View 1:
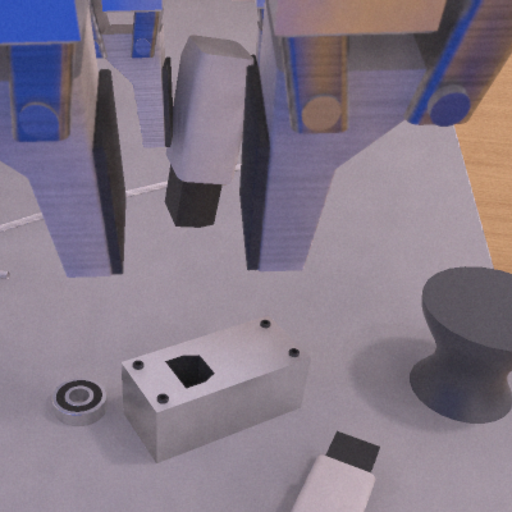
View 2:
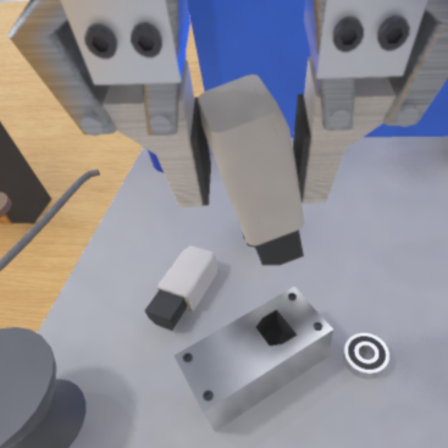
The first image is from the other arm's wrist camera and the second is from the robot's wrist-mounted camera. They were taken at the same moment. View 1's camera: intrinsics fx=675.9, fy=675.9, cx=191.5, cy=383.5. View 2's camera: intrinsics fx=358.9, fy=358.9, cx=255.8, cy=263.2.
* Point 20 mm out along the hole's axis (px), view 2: [272, 308]
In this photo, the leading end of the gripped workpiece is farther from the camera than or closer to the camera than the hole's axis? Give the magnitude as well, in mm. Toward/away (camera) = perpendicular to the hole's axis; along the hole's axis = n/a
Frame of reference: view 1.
Farther, 5.2 mm
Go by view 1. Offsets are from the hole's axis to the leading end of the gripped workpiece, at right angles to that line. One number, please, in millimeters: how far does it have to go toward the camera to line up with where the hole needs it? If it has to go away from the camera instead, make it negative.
+5.2 mm
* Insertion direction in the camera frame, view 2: [0.08, 0.64, 0.76]
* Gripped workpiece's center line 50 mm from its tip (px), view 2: [242, 125]
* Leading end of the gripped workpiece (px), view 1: [189, 215]
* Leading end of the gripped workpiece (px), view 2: [275, 245]
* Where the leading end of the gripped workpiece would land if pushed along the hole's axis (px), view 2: [281, 337]
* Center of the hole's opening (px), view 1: [191, 369]
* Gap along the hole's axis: 69.5 mm
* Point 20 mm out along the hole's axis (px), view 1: [193, 332]
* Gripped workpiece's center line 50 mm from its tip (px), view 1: [216, 69]
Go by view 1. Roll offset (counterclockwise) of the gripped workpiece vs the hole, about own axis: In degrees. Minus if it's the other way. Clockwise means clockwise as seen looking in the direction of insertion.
-16
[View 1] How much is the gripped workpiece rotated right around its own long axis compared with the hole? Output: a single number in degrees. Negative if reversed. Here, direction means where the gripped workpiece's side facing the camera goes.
-16
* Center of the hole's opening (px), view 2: [274, 329]
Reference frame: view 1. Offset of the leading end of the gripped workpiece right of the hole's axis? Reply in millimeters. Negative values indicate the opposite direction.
-3.3
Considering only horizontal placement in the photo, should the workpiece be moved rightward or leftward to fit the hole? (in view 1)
It should be moved rightward.
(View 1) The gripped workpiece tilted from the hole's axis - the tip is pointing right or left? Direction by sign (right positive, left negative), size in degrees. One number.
-8
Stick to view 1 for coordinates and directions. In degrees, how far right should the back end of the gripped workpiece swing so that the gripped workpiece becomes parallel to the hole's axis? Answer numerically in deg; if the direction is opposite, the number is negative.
-8
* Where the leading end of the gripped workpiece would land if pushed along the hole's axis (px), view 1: [183, 360]
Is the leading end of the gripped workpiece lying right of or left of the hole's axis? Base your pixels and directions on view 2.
Right
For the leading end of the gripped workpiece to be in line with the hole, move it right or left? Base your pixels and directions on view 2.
Left
